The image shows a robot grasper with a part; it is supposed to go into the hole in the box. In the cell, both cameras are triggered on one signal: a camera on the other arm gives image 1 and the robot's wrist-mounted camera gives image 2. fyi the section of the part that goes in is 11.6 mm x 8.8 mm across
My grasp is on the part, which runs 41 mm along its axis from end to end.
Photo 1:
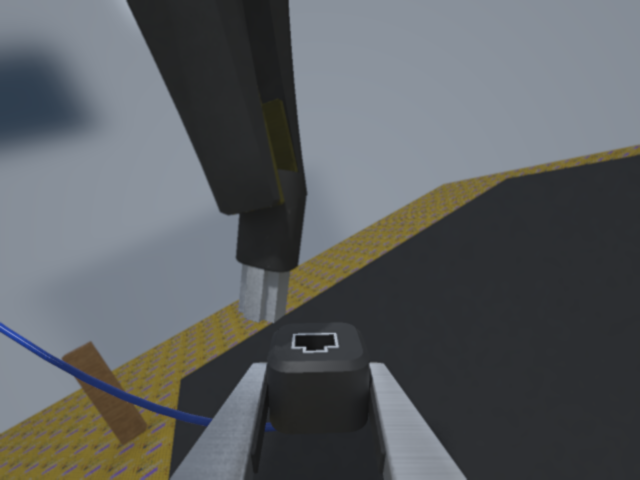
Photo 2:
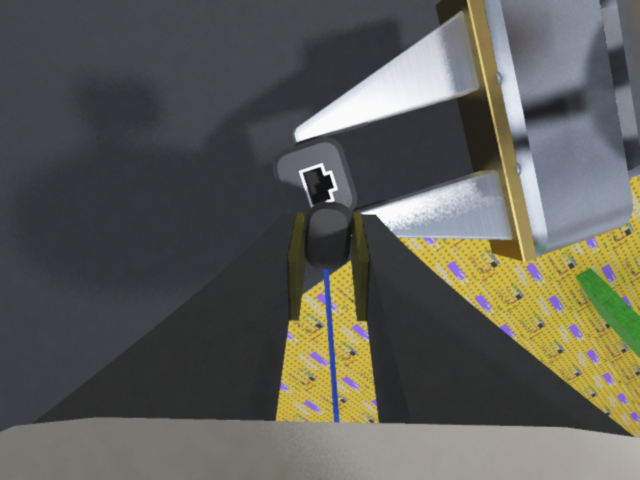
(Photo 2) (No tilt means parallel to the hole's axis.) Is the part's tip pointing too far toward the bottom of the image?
Yes

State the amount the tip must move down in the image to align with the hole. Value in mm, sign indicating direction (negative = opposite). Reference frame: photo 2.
-14.1

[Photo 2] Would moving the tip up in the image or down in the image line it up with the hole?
up

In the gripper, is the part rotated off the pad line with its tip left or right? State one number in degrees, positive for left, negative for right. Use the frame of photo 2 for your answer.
-2.4

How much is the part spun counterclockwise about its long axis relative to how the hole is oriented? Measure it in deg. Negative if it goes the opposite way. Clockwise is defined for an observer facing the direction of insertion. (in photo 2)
-23.5

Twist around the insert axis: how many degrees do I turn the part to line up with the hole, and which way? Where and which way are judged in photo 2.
23.5°, counterclockwise

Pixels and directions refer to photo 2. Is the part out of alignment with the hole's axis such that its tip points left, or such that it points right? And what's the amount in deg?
1.7 degrees right

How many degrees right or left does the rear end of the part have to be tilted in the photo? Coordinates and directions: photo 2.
1.7° right.

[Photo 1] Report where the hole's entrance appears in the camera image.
[314, 340]

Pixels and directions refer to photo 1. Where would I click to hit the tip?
[261, 313]

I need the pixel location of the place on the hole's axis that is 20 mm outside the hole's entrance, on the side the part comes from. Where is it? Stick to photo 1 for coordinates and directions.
[314, 275]

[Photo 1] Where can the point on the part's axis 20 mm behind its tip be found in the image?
[268, 246]

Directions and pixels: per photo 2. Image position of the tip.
[332, 230]

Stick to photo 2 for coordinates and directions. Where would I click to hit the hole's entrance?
[316, 185]

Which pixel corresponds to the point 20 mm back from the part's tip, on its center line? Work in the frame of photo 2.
[330, 233]

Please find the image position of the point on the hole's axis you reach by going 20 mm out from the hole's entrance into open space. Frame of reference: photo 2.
[314, 190]

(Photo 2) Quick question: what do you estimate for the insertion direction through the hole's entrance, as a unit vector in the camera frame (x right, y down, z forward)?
[0.04, -0.19, 0.98]

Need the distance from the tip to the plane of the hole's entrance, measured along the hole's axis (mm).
9.3

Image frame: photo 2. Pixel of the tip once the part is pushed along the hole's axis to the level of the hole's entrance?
[332, 226]

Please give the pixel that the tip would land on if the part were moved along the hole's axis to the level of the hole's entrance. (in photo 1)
[263, 343]
